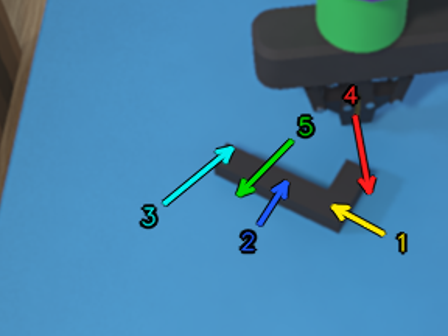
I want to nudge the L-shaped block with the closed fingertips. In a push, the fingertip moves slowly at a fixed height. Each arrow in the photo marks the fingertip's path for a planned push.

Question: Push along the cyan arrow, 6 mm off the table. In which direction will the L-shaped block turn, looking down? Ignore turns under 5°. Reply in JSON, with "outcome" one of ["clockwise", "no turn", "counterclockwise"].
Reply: {"outcome": "clockwise"}
